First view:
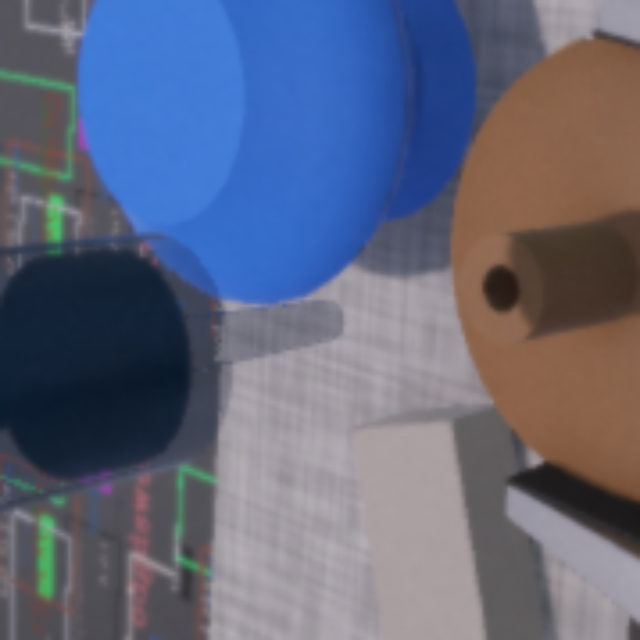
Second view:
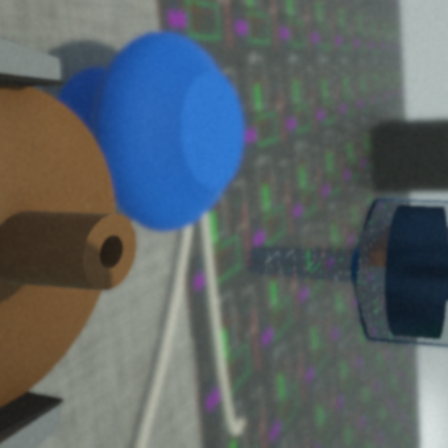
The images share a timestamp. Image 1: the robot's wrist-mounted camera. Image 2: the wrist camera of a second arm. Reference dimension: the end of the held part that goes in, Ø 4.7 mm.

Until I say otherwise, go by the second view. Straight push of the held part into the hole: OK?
Yes. It's lined up and straight, so push it straight in.
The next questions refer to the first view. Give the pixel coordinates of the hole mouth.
(501, 289)
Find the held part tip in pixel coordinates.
(330, 319)
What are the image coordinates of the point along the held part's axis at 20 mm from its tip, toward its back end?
(143, 352)
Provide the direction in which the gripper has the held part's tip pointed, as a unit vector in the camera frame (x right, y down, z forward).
[0.57, -0.03, 0.82]
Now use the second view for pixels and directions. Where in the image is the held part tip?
(252, 259)
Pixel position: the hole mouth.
(111, 251)
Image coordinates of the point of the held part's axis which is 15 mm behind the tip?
(350, 265)
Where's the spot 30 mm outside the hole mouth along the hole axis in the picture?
(290, 262)
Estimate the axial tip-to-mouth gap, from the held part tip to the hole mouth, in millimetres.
24.1
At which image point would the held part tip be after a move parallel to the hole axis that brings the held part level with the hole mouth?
(110, 251)
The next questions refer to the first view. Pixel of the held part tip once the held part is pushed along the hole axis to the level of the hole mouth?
(502, 289)
